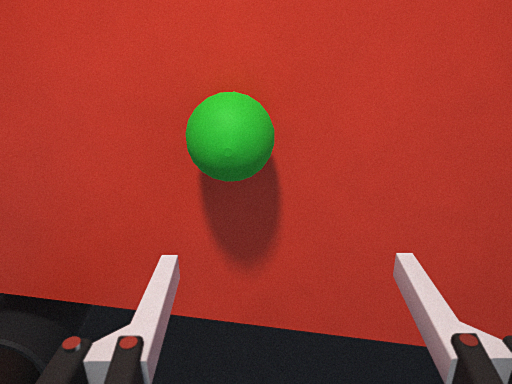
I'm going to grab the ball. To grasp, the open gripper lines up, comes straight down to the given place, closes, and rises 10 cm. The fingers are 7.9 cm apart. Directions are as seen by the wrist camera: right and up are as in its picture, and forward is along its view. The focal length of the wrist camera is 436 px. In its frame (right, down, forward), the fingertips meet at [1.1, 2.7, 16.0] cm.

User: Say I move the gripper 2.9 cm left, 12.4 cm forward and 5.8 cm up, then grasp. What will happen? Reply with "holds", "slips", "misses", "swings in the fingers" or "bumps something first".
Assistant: holds

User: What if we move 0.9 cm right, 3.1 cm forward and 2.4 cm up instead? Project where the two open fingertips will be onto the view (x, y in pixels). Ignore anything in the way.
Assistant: [212, 199] and [393, 198]

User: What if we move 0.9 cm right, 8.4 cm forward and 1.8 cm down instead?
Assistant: [220, 274] and [362, 272]
